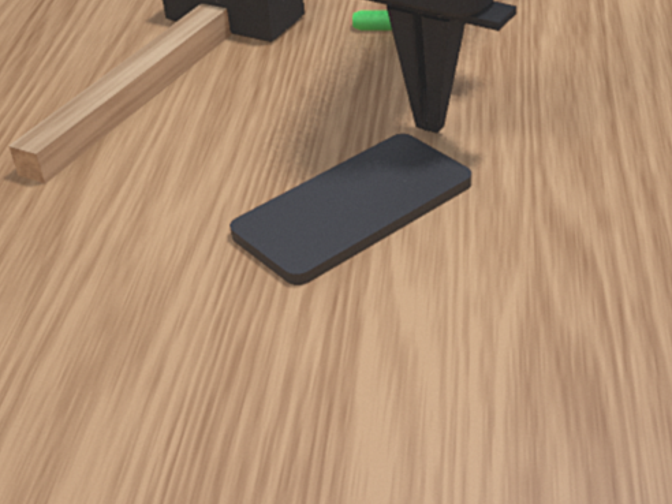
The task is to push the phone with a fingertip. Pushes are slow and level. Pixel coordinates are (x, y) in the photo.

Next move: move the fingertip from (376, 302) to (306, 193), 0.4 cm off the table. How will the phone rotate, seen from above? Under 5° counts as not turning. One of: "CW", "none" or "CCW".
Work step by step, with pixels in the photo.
In the photo, it goes mostly up.
The center of mass is at (354, 203).
The push's line passes left of the center of mass.
Pushing up, left of the center of mass, turns it clockwise.
Answer: CW
